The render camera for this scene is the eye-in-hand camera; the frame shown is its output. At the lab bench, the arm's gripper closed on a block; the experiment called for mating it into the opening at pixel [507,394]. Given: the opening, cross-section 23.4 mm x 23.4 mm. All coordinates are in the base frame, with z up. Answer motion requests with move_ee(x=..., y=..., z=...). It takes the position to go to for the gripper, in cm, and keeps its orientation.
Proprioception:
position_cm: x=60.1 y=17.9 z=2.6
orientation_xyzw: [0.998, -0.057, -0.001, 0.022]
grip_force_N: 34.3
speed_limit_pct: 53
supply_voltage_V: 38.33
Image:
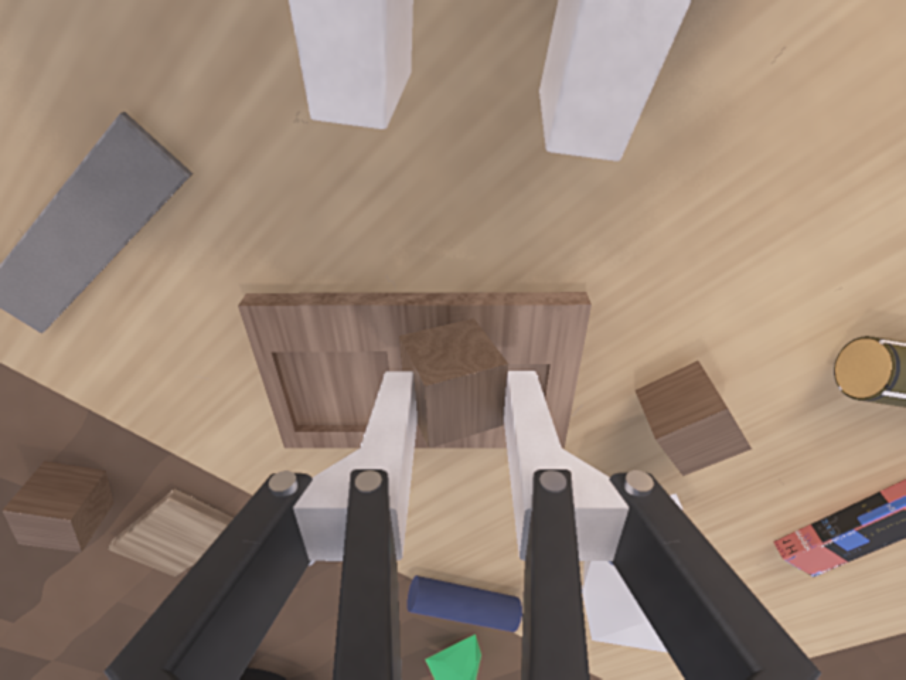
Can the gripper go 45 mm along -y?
move_ee(x=60.1, y=13.4, z=2.6)
